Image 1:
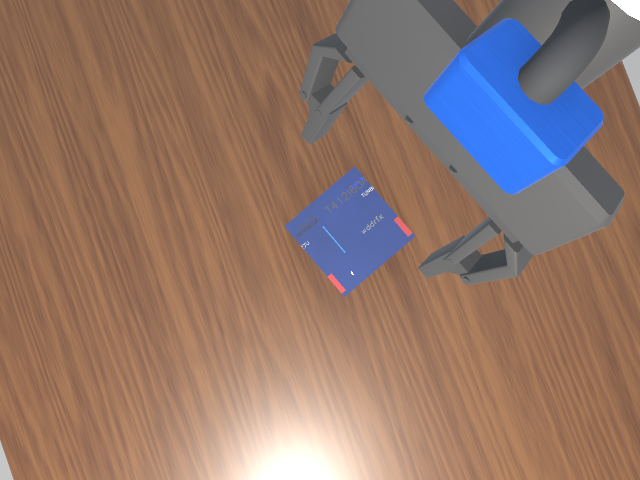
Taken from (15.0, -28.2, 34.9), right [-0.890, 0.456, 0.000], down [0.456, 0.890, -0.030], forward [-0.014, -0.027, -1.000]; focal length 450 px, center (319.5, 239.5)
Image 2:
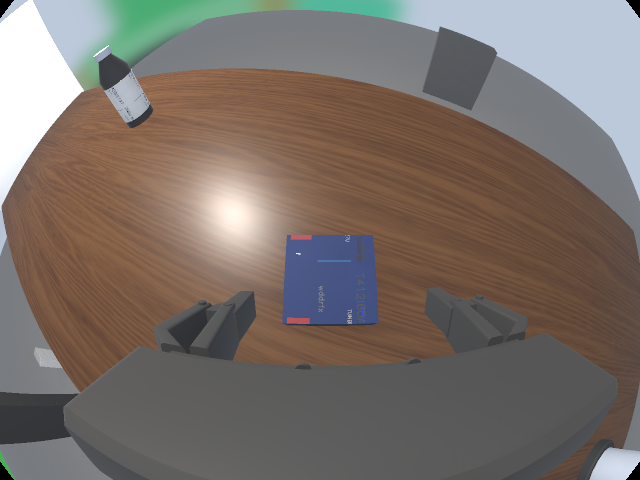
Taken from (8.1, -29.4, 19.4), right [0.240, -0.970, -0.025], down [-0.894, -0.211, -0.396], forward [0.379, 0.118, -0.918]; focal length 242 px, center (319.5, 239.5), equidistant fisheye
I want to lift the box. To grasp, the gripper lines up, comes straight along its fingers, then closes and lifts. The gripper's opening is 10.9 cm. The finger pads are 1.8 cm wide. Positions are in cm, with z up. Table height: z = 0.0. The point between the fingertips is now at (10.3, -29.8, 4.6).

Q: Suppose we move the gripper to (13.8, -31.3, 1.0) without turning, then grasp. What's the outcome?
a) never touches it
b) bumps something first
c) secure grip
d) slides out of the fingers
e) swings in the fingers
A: b

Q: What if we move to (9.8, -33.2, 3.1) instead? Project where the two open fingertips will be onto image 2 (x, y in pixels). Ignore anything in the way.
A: (305, 327) and (457, 318)

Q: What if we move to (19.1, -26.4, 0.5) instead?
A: (264, 207) and (381, 206)

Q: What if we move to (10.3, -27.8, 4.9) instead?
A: (224, 294) and (397, 294)

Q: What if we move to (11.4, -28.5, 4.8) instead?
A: (239, 281) and (409, 279)

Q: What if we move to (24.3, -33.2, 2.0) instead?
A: (348, 167) and (452, 172)

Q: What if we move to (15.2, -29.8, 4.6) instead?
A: (277, 234) and (431, 233)
